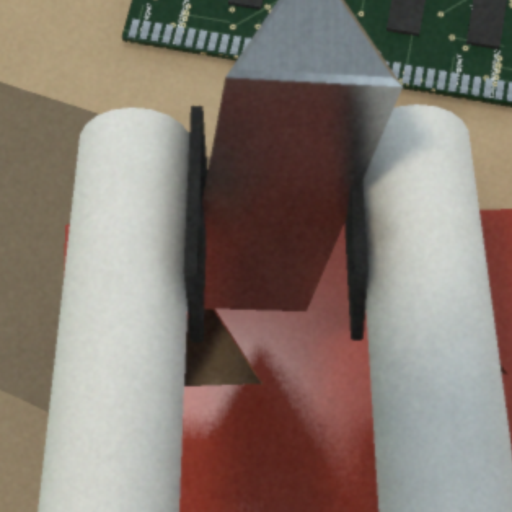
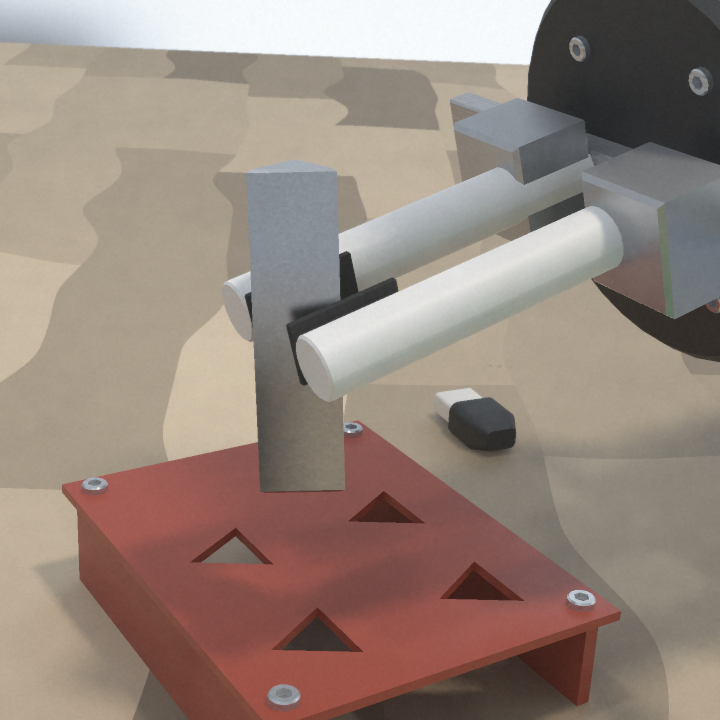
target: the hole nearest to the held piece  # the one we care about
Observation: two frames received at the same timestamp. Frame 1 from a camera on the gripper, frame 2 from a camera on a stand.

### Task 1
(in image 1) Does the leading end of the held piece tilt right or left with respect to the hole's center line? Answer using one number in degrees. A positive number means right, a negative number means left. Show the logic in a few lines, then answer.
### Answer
Leading end at (244, 277)
50 mm back along its center line: (302, 75)
If it were straight, that would be at (229, 75)
The difference has a component of 72.3 px right
At about 11.24 px/mm, that's 72.3 / 11.24 = 6.4 mm
Its tail end leans asin(6.4 / 50) = 7° that way, so its leading end points left
Final answer: -7
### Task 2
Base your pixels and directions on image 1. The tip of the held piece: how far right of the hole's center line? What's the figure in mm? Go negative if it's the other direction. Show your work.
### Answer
Leading end at (244, 277), hole at (203, 352)
Gap along the axis ≈ 28.1 mm
Pushed straight in, it lands at (249, 349)
Its miss has a component of 46.5 px right
Scale that way ≈ 7.12 px/mm
Offset = 46.5 / 7.12 = 6.5 mm
Final answer: 6.5
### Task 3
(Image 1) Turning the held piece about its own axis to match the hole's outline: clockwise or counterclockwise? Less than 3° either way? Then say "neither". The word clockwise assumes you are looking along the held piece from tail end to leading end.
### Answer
neither
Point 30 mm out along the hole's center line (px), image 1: (189, 276)
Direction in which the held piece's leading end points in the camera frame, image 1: [-0.14, 0.41, 0.90]
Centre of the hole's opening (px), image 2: (317, 635)
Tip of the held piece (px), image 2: (303, 484)
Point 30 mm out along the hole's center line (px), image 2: (323, 490)
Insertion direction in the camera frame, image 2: [-0.05, 0.92, 0.38]
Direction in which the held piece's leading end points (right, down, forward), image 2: [0.02, 0.96, 0.27]
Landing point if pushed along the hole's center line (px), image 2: (298, 618)
